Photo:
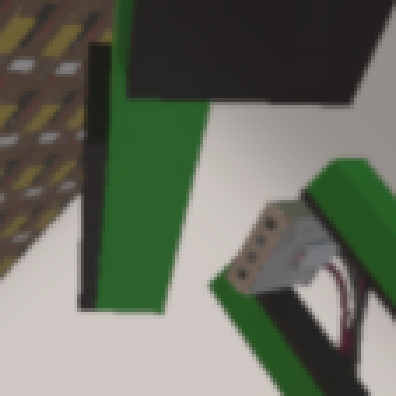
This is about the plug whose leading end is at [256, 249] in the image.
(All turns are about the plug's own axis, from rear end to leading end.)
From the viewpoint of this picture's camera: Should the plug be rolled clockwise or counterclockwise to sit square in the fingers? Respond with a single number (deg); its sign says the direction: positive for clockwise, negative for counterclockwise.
+15
